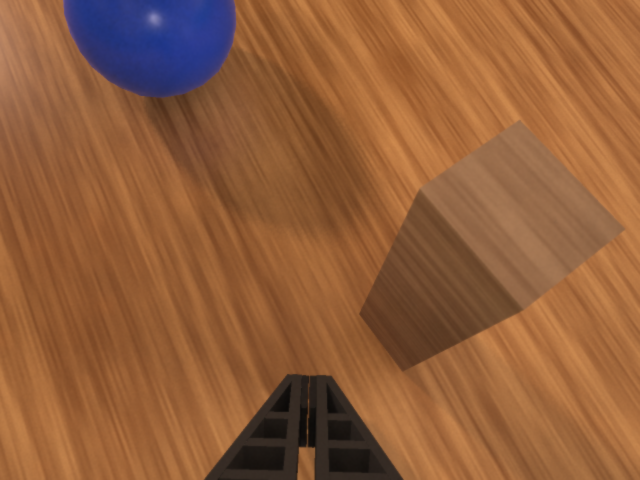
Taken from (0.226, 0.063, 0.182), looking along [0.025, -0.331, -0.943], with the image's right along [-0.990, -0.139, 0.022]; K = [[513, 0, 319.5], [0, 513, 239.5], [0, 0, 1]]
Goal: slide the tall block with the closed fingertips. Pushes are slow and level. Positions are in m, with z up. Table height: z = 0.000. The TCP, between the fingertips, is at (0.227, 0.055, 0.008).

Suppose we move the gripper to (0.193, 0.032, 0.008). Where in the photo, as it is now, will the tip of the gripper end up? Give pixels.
(417, 339)

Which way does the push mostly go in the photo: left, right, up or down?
right

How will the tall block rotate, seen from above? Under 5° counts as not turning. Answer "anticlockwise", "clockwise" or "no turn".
anticlockwise
